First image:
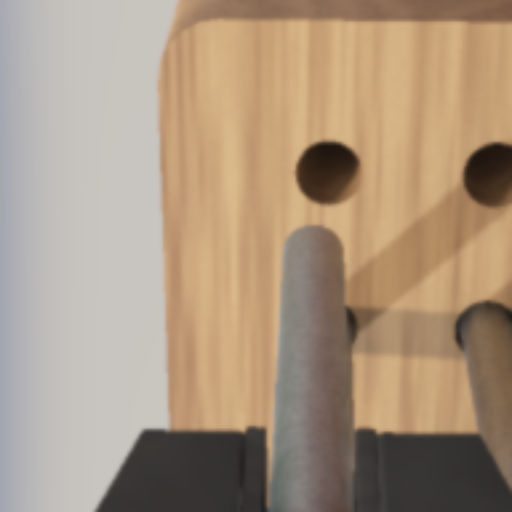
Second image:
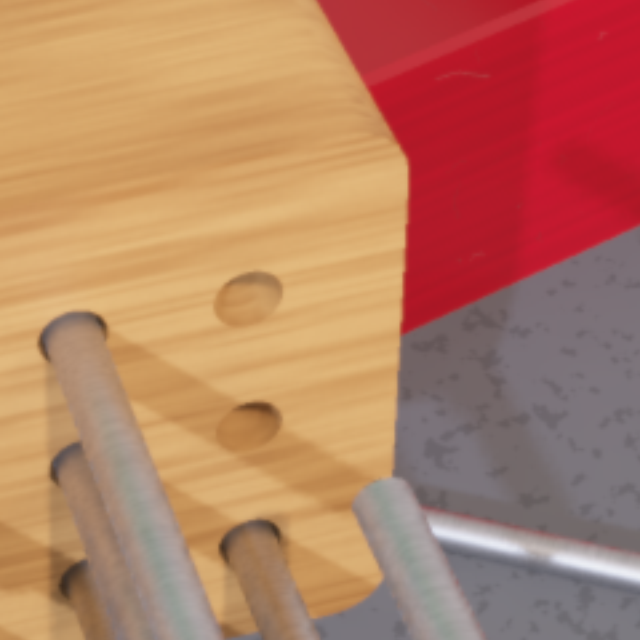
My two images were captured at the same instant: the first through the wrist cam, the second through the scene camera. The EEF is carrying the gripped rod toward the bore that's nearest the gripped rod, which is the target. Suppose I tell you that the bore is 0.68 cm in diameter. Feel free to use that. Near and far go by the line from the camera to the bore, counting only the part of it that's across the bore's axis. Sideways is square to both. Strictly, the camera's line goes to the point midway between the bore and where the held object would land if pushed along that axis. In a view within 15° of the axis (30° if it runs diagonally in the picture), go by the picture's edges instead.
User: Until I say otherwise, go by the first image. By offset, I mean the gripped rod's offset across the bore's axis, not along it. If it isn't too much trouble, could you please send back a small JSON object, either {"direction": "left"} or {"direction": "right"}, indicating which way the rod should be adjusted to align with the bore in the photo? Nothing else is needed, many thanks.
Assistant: {"direction": "right"}
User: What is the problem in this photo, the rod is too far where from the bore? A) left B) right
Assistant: A
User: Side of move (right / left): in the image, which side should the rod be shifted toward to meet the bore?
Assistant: Right
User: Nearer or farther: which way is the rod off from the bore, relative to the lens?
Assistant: Nearer
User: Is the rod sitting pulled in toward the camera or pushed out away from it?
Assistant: Pulled in toward the camera, 2.8 mm.
